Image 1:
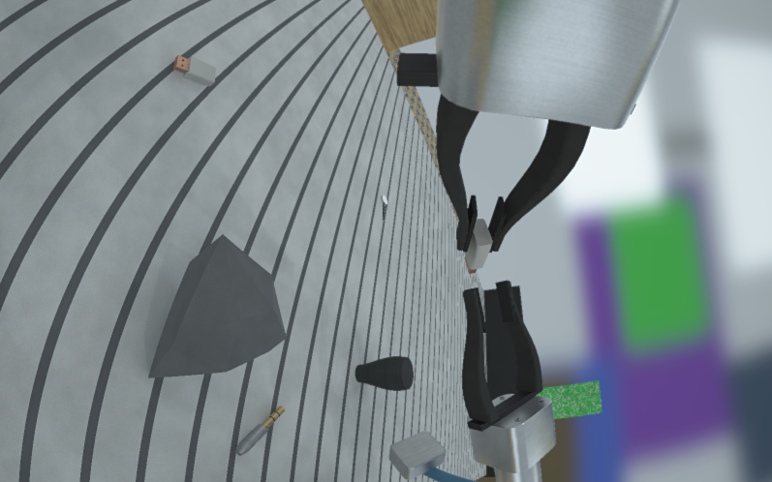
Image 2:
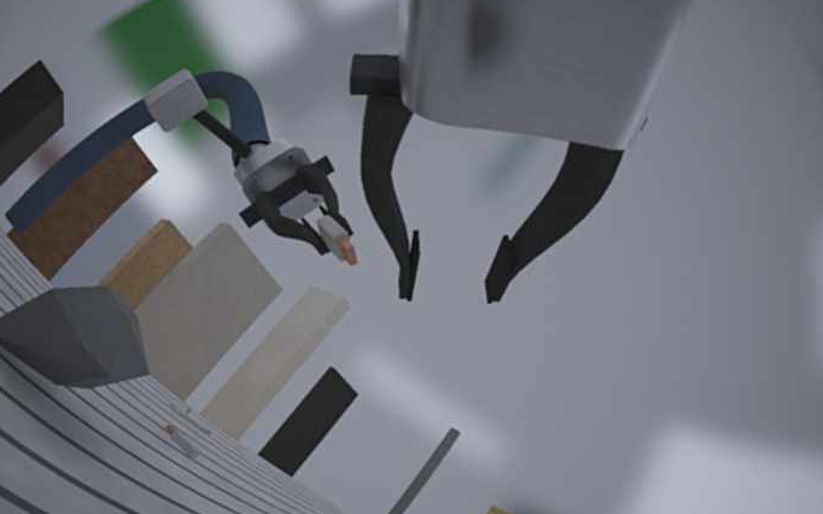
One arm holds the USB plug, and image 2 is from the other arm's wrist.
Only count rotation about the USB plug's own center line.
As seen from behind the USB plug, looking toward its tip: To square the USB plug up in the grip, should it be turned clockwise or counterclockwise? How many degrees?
13 degrees clockwise
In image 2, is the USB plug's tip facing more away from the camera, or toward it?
toward
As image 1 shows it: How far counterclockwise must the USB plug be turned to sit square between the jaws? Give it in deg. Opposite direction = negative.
-13
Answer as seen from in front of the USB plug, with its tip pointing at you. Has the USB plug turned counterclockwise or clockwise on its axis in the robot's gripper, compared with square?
clockwise
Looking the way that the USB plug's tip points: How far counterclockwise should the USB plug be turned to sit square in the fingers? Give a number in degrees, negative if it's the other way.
-13
